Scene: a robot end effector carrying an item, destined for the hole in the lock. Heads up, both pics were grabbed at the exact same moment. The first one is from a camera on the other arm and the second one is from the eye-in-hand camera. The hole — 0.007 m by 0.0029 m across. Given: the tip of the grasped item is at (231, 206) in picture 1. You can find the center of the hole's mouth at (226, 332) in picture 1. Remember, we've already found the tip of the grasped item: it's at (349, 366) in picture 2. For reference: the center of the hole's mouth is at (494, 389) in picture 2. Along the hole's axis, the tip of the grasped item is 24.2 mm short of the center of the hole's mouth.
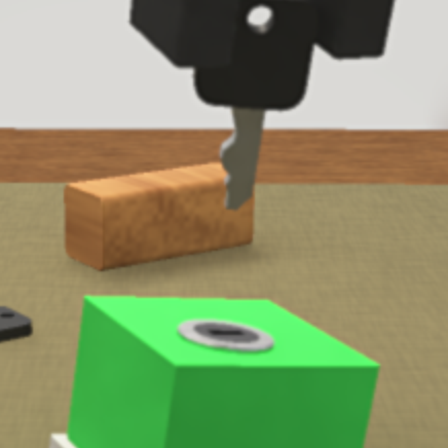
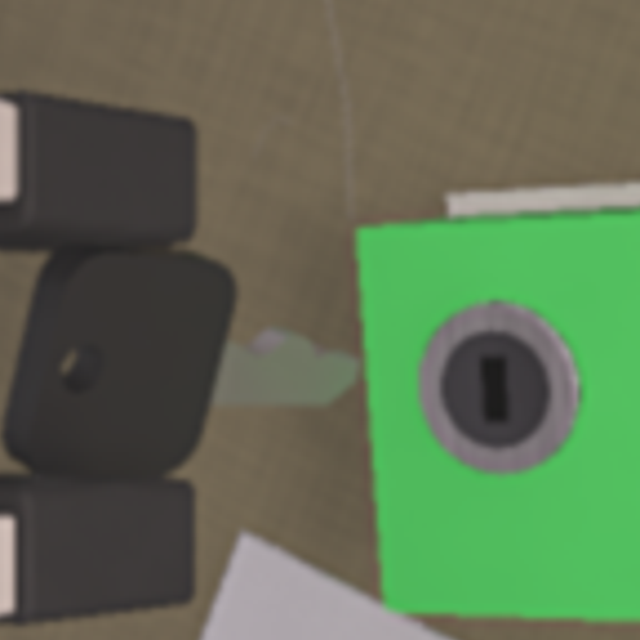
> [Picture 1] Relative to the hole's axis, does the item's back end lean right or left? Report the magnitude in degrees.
0°
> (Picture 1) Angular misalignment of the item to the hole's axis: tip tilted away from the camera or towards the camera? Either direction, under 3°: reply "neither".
away
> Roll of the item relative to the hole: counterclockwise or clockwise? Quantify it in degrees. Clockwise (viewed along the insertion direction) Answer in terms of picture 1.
clockwise, 20°
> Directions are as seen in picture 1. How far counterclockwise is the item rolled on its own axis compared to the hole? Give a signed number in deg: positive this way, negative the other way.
-20
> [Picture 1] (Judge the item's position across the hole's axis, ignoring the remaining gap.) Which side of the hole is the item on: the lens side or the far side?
the lens side
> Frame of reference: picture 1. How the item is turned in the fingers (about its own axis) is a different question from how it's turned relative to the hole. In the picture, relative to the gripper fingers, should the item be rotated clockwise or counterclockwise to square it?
It should be rotated counterclockwise.
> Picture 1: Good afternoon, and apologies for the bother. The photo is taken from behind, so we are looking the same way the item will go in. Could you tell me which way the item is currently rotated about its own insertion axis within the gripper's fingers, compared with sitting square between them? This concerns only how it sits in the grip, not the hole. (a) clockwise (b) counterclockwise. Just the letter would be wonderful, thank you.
a
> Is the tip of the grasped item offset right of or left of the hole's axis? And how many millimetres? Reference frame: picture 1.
left, 3 mm
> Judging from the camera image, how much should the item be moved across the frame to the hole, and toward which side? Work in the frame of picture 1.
3 mm toward the right
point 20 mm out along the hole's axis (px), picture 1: (243, 226)
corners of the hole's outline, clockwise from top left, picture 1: (206, 330), (239, 330), (246, 335), (213, 335)
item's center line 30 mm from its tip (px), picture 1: (256, 38)
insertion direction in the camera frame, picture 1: [-0.13, 0.93, 0.34]
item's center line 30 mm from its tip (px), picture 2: (104, 361)
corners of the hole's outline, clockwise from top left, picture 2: (479, 356), (505, 355), (510, 423), (484, 423)
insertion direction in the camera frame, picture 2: [0.38, -0.14, 0.91]
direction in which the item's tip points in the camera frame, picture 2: [0.59, 0.00, 0.81]
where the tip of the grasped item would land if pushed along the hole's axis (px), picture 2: (453, 337)
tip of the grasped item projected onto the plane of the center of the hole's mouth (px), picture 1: (210, 339)
